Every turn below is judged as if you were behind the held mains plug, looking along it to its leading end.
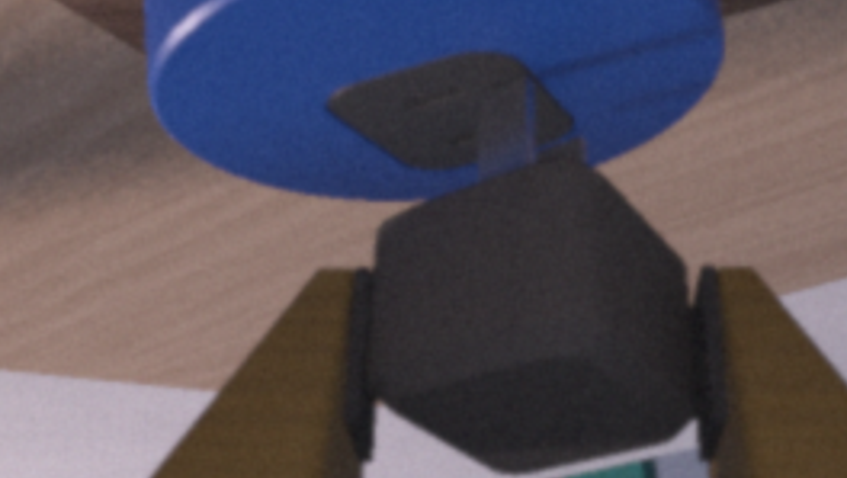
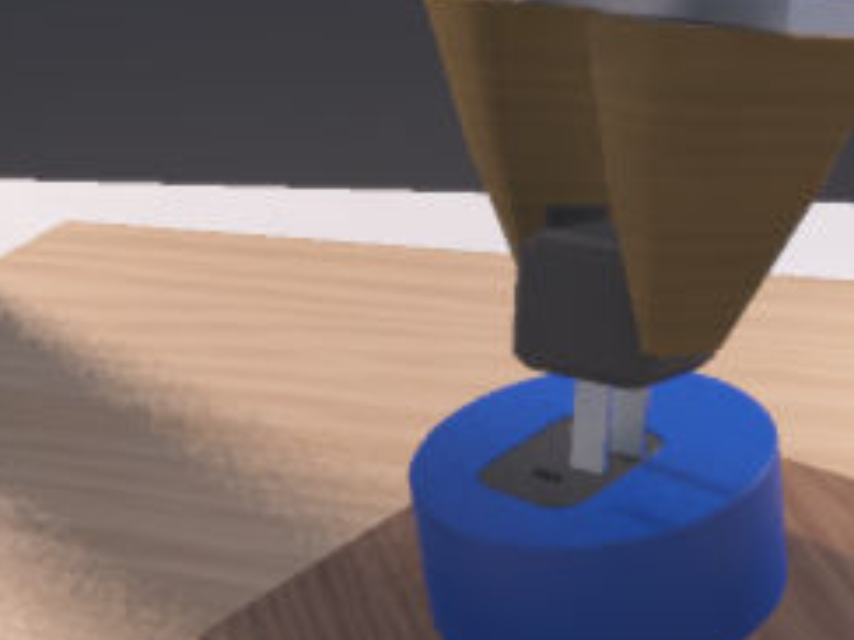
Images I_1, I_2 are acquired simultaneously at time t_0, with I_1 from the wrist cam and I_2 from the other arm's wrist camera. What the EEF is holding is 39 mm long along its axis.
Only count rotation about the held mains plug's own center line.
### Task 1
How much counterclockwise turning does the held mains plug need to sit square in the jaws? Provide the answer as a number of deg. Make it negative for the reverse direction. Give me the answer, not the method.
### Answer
-31
